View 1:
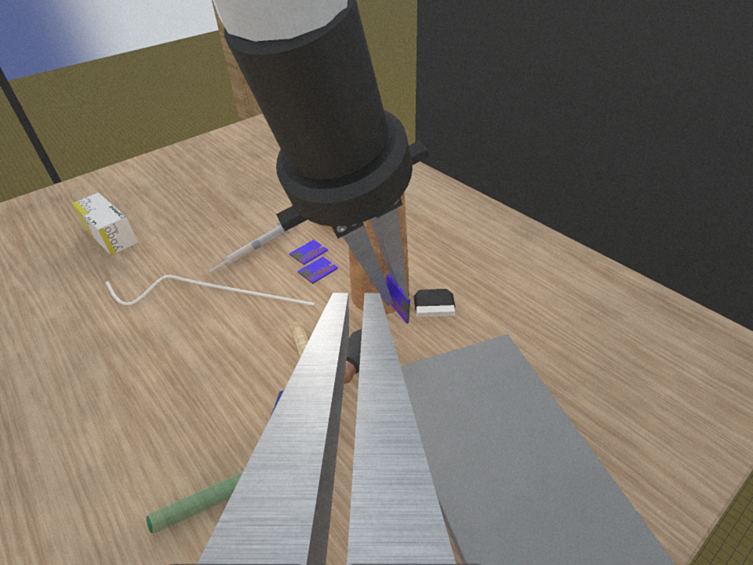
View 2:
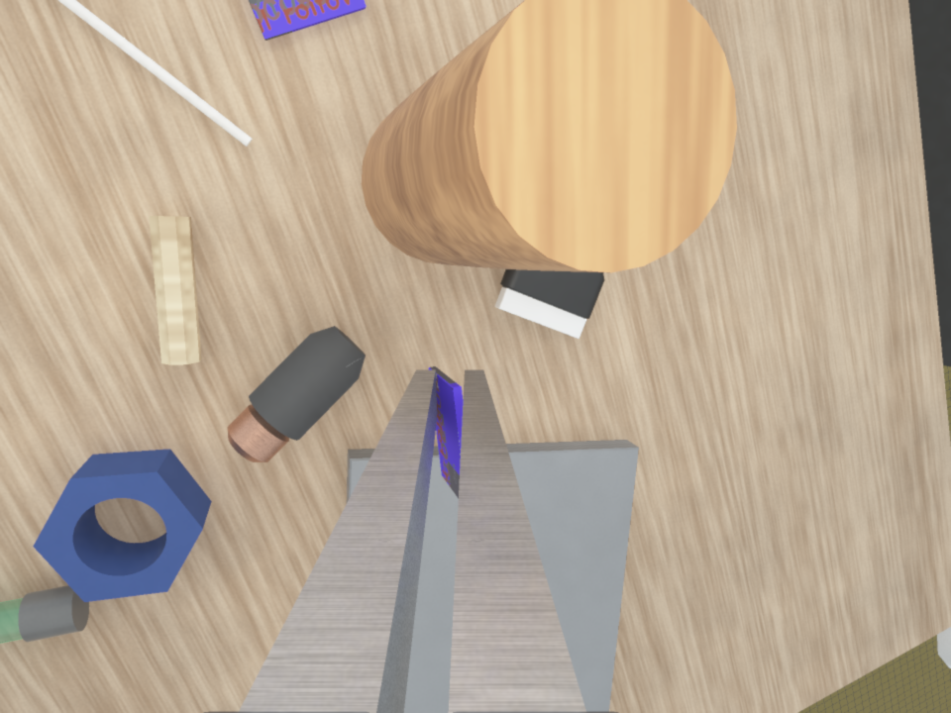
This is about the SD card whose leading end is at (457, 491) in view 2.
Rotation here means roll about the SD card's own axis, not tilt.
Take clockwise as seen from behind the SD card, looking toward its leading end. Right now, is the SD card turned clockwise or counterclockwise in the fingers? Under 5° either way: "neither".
Counterclockwise

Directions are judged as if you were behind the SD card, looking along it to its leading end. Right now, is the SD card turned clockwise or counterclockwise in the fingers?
Counterclockwise

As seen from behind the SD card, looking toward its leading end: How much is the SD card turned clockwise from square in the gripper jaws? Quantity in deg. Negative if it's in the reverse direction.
-18

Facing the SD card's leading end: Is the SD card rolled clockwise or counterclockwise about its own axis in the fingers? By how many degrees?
Clockwise, 18°
